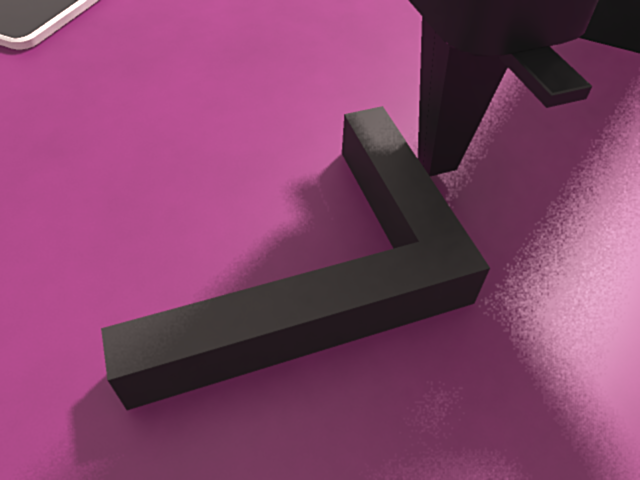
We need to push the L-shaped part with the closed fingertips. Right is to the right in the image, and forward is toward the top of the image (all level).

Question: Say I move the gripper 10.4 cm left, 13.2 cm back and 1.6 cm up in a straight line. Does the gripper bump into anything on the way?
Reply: Yes
